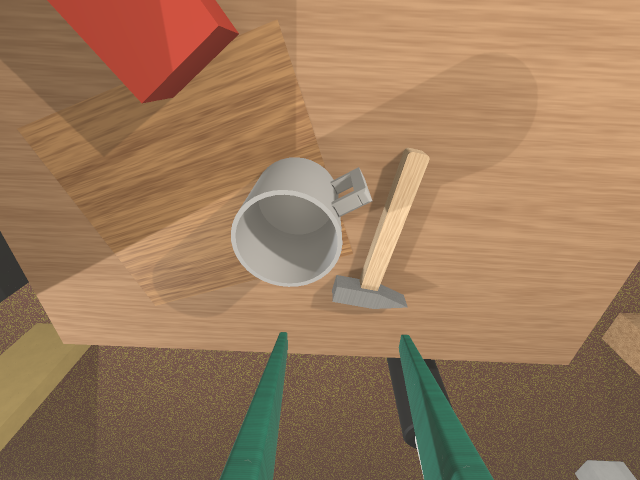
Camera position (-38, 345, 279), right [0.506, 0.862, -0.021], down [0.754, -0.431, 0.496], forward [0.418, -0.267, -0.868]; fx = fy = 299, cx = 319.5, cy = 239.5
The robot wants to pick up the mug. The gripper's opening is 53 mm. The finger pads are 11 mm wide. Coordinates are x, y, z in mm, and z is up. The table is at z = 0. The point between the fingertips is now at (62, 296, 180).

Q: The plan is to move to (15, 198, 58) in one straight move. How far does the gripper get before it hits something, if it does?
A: About 150 mm
